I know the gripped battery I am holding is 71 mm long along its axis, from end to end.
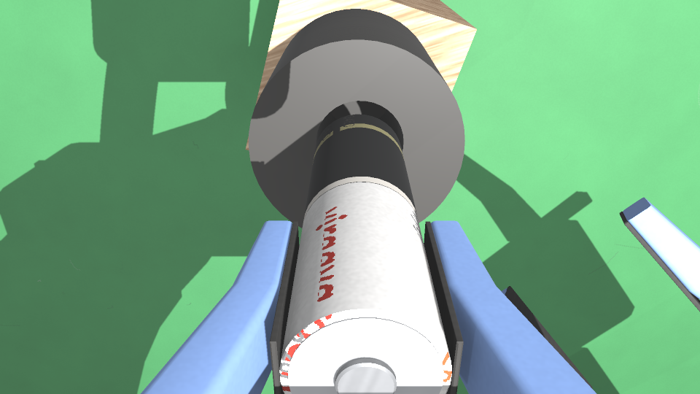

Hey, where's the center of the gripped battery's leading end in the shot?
(358, 155)

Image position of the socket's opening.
(359, 143)

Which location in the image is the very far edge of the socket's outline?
(361, 182)

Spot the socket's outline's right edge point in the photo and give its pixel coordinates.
(403, 141)

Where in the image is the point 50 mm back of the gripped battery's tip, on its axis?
(362, 279)

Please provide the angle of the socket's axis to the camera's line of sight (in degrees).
21°

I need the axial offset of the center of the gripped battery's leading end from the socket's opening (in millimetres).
7 mm

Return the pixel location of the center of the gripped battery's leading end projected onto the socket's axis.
(360, 154)

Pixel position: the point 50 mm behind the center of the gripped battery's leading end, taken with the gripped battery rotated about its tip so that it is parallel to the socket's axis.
(362, 280)

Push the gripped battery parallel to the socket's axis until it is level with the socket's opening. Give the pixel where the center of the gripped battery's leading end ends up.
(357, 144)

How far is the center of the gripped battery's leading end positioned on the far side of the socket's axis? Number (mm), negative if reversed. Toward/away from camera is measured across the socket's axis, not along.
0
